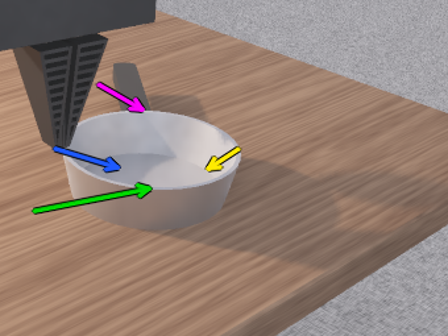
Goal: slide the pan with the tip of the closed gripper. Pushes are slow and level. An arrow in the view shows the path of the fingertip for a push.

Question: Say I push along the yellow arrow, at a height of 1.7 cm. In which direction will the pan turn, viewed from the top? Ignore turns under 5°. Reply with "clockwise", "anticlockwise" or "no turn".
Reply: clockwise

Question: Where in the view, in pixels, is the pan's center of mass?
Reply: (147, 169)

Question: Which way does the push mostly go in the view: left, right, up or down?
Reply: left

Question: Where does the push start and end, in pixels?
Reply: From (238, 149) to (208, 168)
